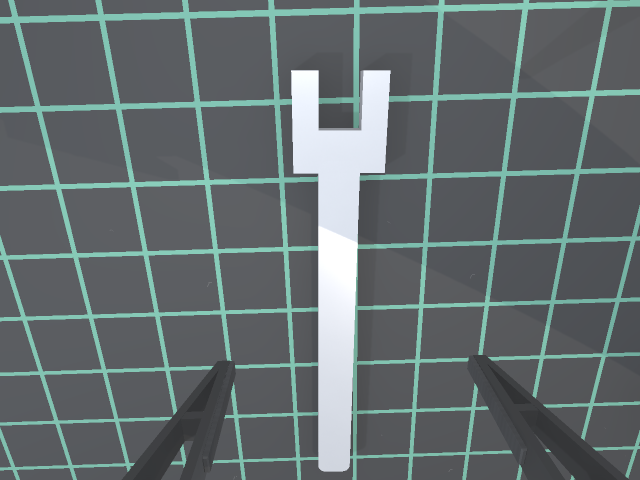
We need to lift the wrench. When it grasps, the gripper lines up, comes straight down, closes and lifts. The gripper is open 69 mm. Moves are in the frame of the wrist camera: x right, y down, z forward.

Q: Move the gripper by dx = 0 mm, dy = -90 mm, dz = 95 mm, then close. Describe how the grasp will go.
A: It swings in the fingers, since they grip too far from its center of mass.

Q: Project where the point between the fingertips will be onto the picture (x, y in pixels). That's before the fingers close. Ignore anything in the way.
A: [337, 138]
